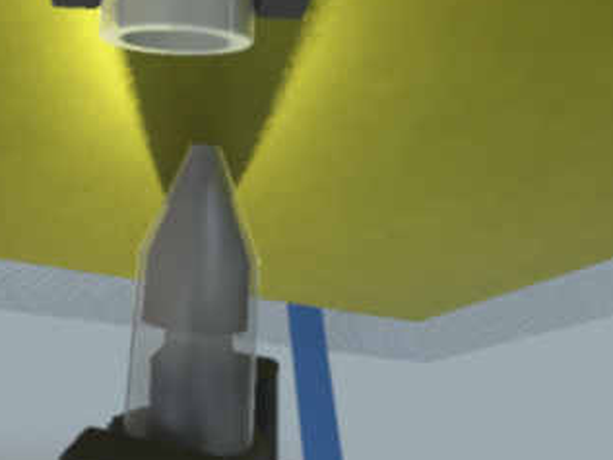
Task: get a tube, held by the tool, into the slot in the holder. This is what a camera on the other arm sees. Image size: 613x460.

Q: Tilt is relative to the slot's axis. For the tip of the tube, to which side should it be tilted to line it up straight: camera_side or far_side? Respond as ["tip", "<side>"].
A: ["tip", "camera_side"]

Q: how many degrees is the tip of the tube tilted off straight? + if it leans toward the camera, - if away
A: -6°

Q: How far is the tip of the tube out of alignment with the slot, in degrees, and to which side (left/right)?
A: 2 degrees, right

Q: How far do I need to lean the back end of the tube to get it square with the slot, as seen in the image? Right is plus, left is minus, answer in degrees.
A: 2°

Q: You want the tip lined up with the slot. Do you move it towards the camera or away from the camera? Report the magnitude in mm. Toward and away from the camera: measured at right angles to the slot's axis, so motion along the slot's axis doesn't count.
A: 2 mm away
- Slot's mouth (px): [175, 41]
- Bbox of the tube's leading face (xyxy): [191, 144, 220, 148]
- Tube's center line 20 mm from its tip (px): [197, 267]
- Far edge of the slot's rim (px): [176, 51]
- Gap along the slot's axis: 19 mm
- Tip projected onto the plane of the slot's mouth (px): [209, 41]
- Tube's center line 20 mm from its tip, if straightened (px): [201, 265]
